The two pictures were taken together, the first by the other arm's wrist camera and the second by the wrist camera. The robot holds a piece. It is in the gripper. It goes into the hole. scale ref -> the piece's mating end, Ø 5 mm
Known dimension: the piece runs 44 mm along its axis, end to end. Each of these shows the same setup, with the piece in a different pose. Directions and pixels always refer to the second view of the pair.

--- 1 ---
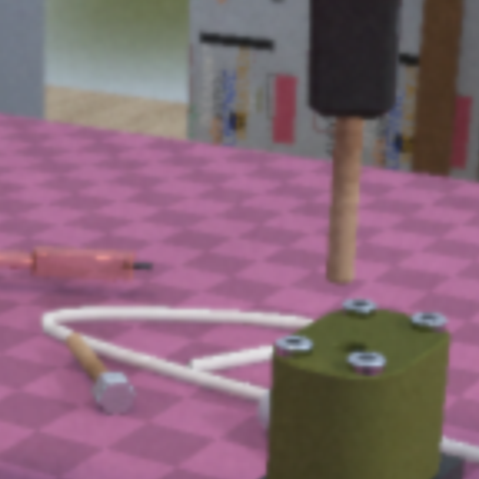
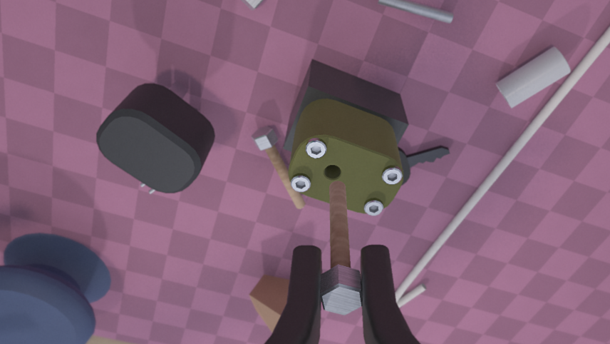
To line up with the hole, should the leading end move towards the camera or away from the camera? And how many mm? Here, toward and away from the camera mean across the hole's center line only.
away, 3 mm
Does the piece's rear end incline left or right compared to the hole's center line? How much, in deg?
right, 1 degree
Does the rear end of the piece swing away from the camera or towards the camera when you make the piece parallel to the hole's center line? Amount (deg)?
0 degrees
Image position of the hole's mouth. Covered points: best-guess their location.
[332, 172]
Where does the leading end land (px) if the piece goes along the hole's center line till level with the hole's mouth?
[337, 165]
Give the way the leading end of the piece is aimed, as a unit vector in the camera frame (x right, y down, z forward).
[-0.03, -0.56, 0.83]

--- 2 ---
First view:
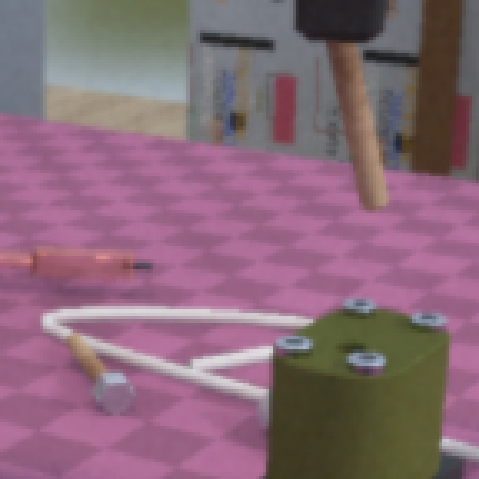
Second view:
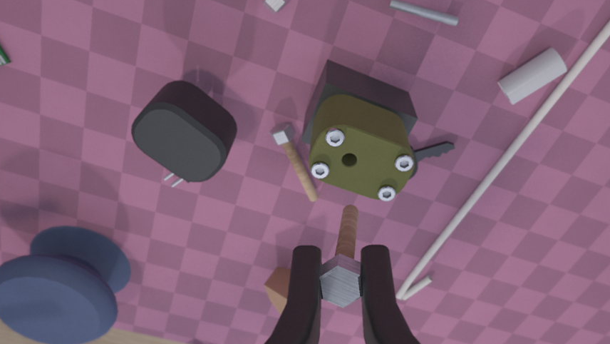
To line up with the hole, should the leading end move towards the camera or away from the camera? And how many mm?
towards, 3 mm
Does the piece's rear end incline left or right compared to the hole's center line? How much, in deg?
left, 4 degrees
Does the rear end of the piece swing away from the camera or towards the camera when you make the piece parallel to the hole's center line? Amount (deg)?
away, 15 degrees
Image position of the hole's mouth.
[349, 160]
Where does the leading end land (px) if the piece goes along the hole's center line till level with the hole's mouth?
[348, 167]
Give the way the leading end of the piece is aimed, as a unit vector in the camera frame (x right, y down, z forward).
[0.08, -0.31, 0.95]

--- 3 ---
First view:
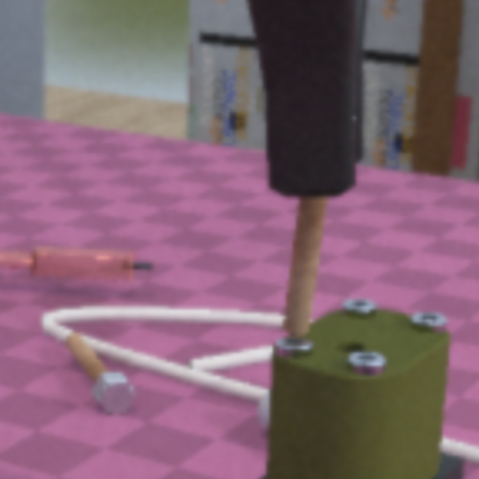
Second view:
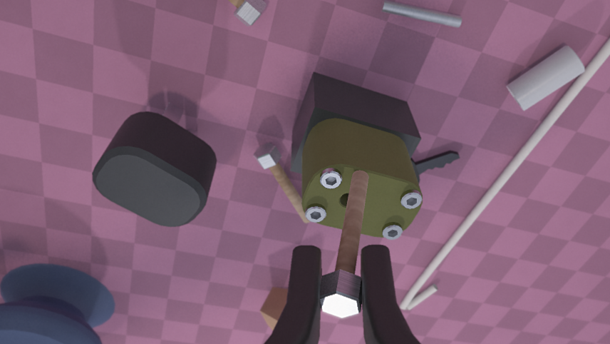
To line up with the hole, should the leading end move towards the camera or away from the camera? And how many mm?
away, 10 mm
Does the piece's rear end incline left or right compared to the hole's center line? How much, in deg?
left, 12 degrees
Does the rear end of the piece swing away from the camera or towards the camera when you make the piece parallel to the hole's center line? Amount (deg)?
towards, 4 degrees
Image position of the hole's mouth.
[348, 200]
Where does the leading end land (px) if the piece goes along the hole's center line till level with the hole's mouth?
[360, 173]
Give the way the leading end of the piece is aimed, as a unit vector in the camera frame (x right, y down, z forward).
[0.14, -0.67, 0.73]

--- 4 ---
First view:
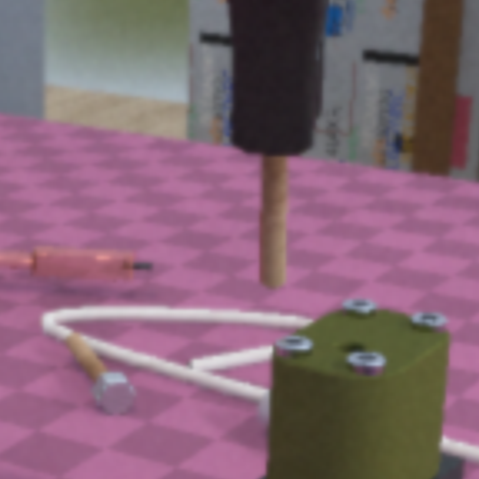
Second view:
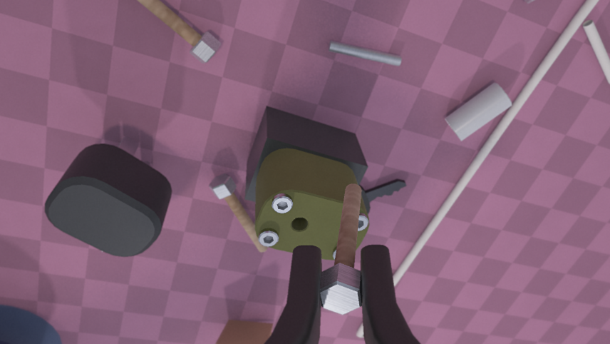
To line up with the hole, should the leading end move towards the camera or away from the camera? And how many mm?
away, 14 mm
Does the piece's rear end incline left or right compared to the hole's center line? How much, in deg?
left, 14 degrees
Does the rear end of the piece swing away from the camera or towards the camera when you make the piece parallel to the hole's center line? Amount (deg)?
away, 2 degrees
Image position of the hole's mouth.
[299, 224]
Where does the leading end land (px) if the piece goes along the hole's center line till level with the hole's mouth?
[350, 179]
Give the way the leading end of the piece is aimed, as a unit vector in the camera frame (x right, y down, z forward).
[0.09, -0.53, 0.84]

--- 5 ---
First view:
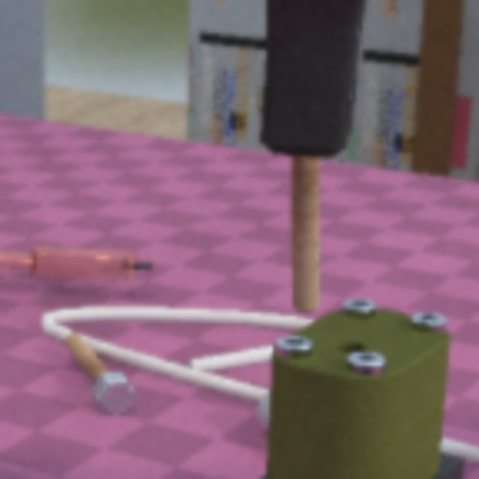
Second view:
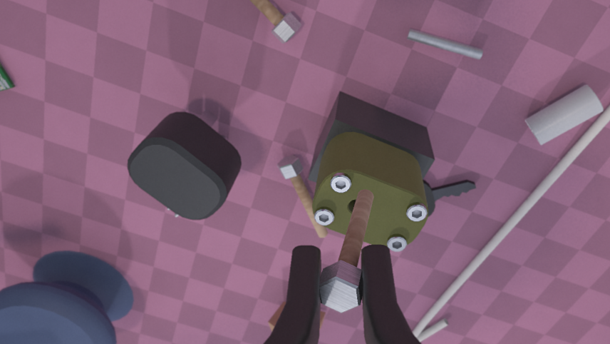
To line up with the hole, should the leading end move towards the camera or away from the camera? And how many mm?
away, 9 mm
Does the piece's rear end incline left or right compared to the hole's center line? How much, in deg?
left, 7 degrees
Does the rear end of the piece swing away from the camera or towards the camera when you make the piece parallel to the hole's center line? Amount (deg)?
away, 3 degrees
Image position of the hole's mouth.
[356, 206]
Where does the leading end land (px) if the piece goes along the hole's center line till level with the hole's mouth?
[366, 185]
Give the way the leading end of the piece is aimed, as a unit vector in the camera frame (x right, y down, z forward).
[0.19, -0.47, 0.86]
